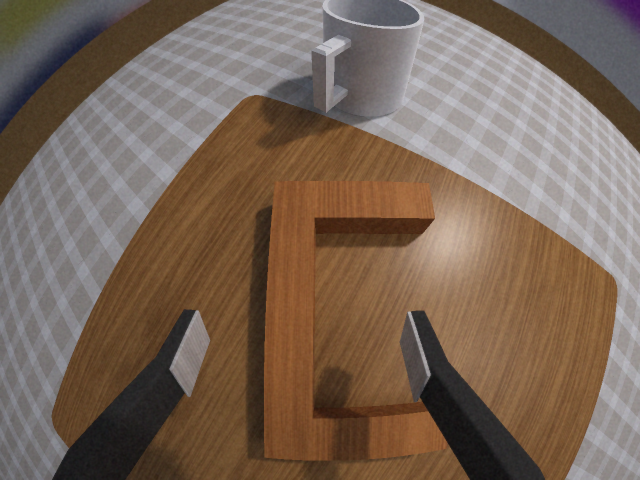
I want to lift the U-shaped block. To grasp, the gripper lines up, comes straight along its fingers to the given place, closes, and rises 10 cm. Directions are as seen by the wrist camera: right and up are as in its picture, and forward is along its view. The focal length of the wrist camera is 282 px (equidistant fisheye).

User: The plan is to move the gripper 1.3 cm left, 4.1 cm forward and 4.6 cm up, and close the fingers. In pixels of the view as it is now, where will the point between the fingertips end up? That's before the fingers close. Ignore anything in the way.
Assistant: (282, 226)

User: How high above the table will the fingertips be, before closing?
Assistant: 2.9 cm

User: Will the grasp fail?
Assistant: No.

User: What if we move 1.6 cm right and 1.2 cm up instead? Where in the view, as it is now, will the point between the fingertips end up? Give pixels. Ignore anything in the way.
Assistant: (340, 302)
